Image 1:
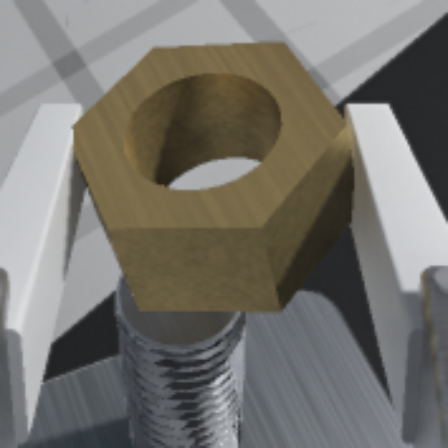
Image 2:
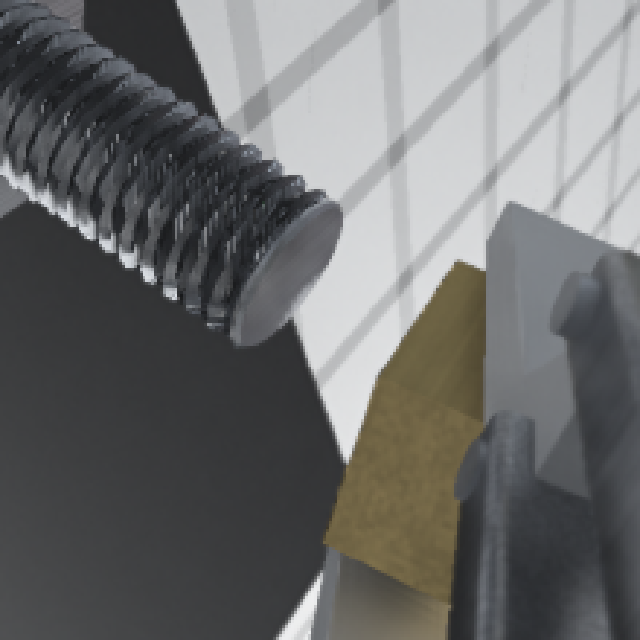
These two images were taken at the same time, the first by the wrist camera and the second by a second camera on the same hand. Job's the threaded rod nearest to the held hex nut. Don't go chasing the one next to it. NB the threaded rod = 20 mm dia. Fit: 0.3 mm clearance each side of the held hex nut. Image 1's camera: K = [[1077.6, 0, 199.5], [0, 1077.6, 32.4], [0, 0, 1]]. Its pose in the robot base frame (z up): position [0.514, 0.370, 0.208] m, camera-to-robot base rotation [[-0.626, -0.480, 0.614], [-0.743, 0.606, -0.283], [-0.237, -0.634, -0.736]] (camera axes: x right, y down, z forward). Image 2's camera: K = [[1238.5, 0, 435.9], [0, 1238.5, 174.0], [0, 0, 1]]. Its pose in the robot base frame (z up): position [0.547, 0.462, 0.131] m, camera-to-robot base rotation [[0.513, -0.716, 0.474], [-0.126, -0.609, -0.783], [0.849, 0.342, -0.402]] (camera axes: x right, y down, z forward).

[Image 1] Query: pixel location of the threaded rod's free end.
(180, 290)

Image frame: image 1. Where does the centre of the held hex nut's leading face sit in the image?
(224, 213)

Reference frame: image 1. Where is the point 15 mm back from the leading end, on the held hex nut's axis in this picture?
(204, 139)

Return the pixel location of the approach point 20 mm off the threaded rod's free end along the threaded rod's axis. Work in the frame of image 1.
(176, 208)

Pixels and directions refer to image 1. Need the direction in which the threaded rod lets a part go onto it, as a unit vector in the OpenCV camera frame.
[0.01, 0.72, 0.69]

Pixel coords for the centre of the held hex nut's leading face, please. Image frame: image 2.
(402, 412)

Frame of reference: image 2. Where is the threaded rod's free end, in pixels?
(293, 277)

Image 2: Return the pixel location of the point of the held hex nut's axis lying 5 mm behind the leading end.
(443, 430)

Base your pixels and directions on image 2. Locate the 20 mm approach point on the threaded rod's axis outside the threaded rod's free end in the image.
(441, 379)

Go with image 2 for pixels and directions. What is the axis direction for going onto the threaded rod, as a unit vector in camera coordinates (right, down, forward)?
[-0.82, -0.53, 0.24]

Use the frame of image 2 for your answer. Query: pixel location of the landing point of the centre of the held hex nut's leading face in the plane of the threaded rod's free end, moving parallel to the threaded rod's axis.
(275, 321)

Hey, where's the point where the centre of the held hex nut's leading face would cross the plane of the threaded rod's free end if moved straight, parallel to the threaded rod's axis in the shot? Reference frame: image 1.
(224, 286)

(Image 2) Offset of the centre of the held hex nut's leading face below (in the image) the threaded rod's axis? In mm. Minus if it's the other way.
5

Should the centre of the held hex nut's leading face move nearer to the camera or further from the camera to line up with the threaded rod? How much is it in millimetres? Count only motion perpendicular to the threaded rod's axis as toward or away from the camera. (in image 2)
Nearer, 4 mm

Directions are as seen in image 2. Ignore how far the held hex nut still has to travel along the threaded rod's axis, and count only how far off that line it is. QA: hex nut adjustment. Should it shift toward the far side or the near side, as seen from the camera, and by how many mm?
Near side, 4 mm

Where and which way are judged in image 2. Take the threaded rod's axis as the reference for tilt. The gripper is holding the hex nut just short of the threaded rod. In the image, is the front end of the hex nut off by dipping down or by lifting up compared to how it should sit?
down

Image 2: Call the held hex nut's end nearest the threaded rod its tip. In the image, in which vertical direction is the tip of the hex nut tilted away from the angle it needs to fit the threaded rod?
Down
